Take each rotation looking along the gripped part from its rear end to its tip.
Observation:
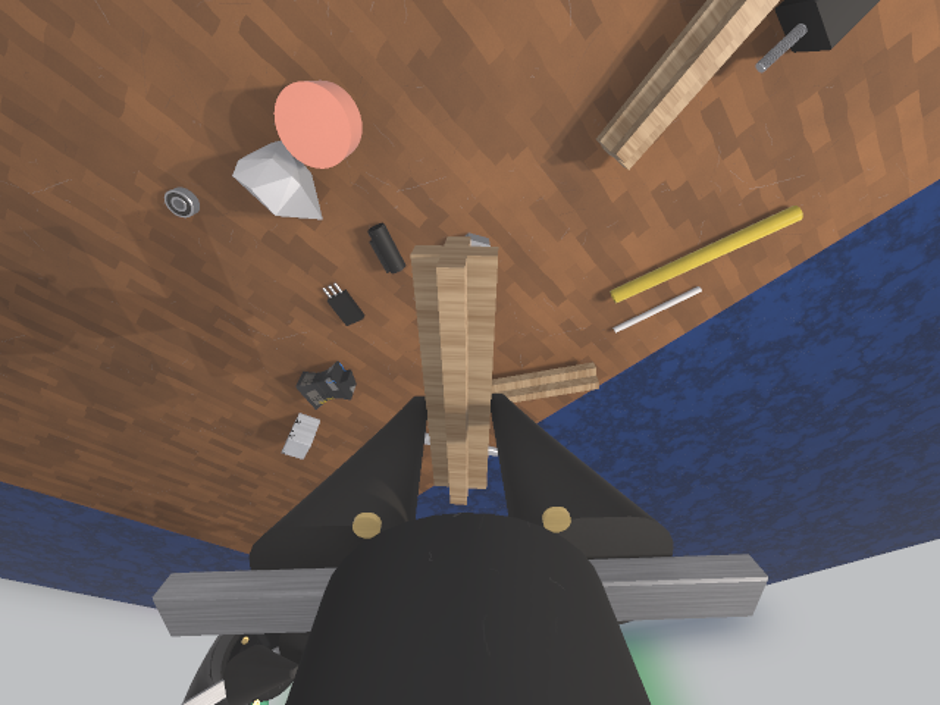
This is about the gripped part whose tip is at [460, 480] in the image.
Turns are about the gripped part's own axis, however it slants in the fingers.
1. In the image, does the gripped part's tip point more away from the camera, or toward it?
away
